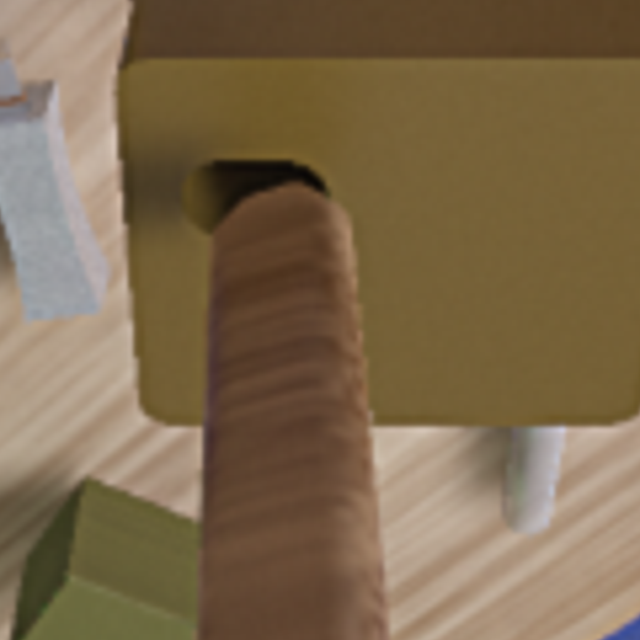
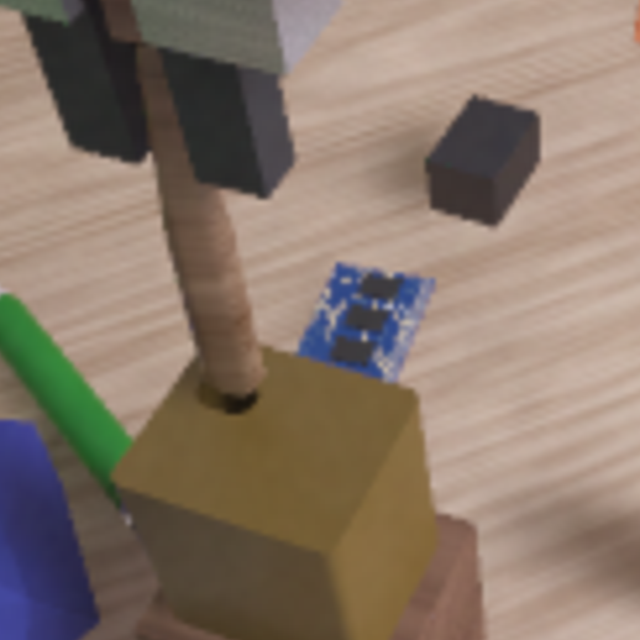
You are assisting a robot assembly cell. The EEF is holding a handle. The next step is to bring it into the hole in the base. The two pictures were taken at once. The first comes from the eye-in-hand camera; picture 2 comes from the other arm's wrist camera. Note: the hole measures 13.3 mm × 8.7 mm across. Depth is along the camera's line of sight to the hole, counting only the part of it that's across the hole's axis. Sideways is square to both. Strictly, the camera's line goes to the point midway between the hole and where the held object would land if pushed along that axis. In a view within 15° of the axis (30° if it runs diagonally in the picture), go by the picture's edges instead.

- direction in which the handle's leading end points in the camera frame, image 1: [-0.04, -0.49, 0.87]

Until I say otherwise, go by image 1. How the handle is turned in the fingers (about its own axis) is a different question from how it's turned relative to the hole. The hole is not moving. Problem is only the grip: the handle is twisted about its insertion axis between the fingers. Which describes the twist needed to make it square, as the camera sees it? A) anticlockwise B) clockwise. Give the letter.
B

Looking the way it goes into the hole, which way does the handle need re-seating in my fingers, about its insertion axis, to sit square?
Clockwise
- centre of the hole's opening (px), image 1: (254, 199)
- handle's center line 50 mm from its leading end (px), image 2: (192, 205)

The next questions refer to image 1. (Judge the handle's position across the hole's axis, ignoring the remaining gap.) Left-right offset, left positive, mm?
-2 mm

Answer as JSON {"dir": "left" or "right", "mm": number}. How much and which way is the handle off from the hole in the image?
{"dir": "right", "mm": 2}
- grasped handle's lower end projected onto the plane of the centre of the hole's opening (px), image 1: (279, 191)
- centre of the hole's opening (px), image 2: (227, 394)
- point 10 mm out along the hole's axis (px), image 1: (250, 272)
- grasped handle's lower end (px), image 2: (236, 385)

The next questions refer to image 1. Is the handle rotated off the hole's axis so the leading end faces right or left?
left
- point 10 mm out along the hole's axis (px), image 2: (217, 363)
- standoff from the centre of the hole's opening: 3 mm
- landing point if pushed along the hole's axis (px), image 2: (239, 394)

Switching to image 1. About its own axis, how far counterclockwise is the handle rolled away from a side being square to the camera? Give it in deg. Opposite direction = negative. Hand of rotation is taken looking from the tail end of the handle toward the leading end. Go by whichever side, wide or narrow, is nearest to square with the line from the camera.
18.3

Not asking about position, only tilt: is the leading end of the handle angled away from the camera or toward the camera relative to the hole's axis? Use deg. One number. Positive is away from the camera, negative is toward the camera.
0.3
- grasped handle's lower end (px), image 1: (279, 210)

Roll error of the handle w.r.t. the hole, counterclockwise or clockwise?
counterclockwise

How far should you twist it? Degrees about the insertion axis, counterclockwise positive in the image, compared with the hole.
-19.0
